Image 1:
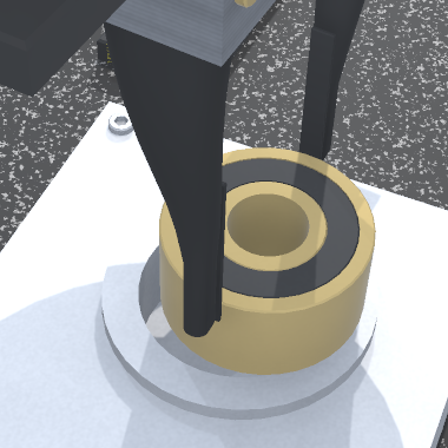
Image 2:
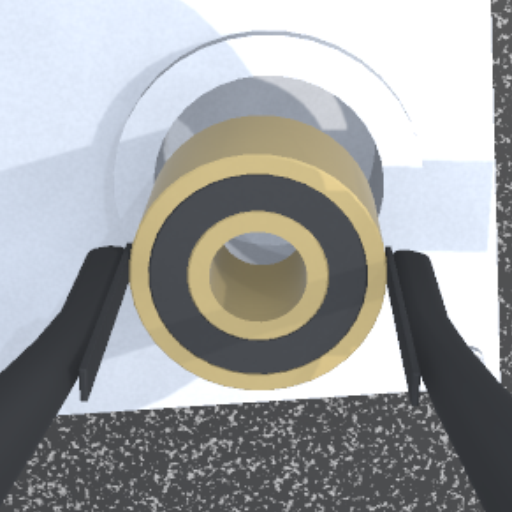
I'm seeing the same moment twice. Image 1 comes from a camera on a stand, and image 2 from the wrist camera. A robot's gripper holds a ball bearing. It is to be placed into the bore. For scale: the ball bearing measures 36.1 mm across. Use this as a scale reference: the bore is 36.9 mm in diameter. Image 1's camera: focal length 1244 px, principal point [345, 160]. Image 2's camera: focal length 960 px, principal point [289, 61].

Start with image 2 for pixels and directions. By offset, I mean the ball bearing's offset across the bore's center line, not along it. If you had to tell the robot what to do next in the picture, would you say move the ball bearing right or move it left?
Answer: I'd say move it right.
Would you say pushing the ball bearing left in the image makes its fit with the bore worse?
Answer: Yes
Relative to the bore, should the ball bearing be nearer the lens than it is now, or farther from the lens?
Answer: Nearer
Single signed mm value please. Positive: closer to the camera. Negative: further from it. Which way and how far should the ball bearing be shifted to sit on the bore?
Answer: 4.6
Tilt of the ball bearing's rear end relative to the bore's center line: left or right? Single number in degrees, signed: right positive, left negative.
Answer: 0
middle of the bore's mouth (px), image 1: [241, 290]
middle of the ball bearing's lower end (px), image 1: [263, 288]
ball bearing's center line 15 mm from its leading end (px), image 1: [267, 233]
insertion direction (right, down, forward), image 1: [-0.10, 0.69, 0.72]
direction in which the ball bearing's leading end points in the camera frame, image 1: [-0.10, 0.69, 0.72]
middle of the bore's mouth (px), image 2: [268, 186]
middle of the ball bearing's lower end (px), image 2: [261, 225]
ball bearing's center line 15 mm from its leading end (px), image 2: [258, 269]
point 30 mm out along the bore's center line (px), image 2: [263, 273]
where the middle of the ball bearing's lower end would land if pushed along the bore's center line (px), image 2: [262, 213]
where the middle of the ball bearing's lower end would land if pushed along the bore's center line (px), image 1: [261, 304]
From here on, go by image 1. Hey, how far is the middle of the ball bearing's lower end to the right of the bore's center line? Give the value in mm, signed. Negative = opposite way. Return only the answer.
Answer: 3.8
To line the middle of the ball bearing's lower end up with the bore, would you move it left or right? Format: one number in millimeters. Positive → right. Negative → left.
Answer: -3.8
